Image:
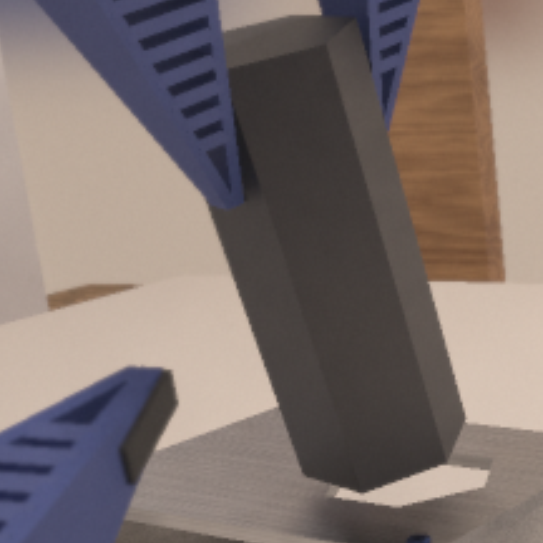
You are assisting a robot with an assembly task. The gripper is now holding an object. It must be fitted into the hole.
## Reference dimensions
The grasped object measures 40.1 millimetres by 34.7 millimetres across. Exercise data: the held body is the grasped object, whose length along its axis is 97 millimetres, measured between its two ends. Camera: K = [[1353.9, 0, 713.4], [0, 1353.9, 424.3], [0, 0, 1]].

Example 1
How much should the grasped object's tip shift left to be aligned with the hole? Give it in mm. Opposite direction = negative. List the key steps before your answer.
Tip at [386, 446], hole at [412, 476]
Gap along the axis ≈ 7.2 mm
Pushed straight in, it lands at [389, 475]
Its miss has a component of 22.2 px left
Scale that way ≈ 4.31 px/mm
Offset = 22.2 / 4.31 = 5.2 mm
So: -5.2
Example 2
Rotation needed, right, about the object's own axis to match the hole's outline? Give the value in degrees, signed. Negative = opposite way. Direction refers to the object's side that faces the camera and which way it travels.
8
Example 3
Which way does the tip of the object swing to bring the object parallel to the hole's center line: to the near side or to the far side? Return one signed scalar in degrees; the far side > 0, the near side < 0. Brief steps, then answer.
If it were straight, the object would be seen about 73° from end-on
It's seen about 62° from end-on
Its tail end leans 73 - 62 = 11° to the near side, so its tip points to the far side
So: -11
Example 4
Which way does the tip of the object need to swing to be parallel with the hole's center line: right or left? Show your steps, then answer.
Tip at [386, 446]
50 mm back along its center line: [325, 253]
If it were straight, that would be at [361, 236]
The difference has a component of 36.8 px left
At about 4.64 px/mm, that's 36.8 / 4.64 = 7.9 mm
Its tail end leans asin(7.9 / 50) = 9° that way, so its tip points right
So: Left
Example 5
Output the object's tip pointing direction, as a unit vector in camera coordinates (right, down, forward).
[0.14, 0.85, 0.51]
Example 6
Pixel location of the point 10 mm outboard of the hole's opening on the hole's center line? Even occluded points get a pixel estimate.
[407, 436]
